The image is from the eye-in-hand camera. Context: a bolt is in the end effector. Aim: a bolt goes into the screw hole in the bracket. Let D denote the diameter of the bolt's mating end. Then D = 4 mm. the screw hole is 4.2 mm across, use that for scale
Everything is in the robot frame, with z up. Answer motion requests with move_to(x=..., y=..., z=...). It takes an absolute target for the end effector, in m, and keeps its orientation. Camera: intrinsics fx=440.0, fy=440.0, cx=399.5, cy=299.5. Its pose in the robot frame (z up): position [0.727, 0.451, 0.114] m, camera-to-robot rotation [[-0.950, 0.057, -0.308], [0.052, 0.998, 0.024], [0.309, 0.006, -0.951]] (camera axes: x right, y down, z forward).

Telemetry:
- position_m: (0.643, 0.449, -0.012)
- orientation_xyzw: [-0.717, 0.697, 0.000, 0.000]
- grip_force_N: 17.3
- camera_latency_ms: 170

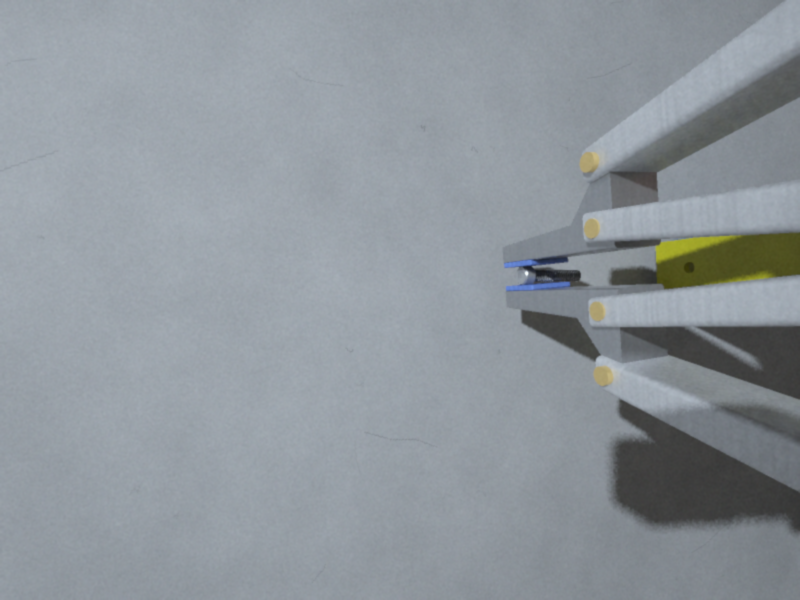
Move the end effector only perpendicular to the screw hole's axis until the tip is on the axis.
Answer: move_to(x=0.643, y=0.448, z=-0.012)
